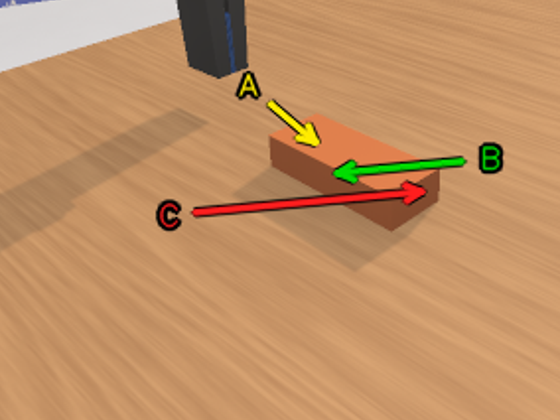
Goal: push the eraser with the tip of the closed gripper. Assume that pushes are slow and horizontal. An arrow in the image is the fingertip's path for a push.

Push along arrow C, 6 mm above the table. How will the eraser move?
It slides, and turns counterclockwise by about 35° (seen from above).

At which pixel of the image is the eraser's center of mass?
(350, 166)

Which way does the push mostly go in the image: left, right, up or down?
right

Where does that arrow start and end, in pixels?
From (195, 212) to (421, 191)
